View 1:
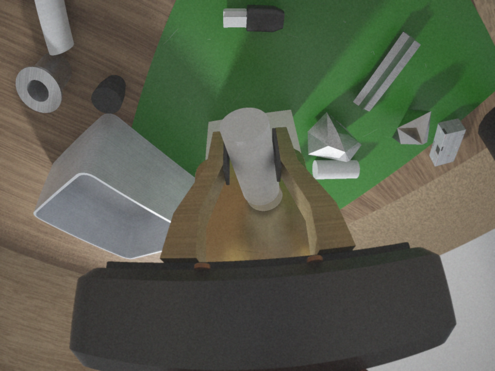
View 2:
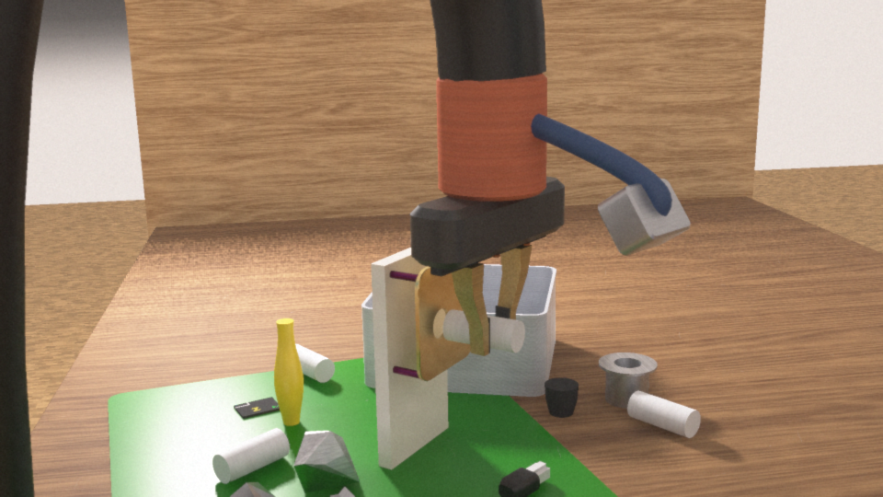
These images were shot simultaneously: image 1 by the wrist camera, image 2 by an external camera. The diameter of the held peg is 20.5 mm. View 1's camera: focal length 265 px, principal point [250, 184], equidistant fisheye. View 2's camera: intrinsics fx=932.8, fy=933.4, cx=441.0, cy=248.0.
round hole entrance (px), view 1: [264, 195]
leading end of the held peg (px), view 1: [260, 189]
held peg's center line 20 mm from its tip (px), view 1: [255, 167]
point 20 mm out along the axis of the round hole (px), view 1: [260, 174]
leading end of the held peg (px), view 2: [450, 324]
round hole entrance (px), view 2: [441, 323]
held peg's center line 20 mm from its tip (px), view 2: [477, 329]
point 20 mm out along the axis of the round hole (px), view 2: [467, 328]
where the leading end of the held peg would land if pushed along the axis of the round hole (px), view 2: [442, 323]
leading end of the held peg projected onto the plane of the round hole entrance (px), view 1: [262, 195]
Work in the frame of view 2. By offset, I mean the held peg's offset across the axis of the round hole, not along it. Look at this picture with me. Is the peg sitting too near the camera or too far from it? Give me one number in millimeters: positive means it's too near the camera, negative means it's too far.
-1.2 mm
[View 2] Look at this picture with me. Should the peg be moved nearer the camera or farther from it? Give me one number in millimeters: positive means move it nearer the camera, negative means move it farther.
+1.2 mm
